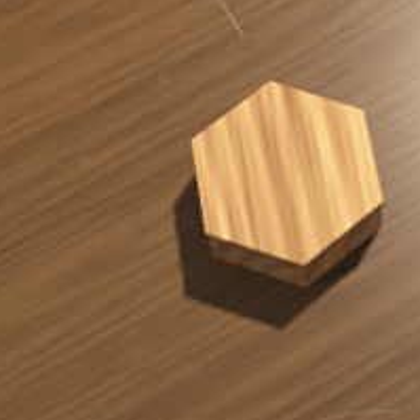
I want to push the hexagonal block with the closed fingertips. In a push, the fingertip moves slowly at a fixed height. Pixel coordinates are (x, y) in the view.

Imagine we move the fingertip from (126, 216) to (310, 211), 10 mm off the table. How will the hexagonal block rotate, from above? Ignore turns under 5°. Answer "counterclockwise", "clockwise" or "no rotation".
counterclockwise
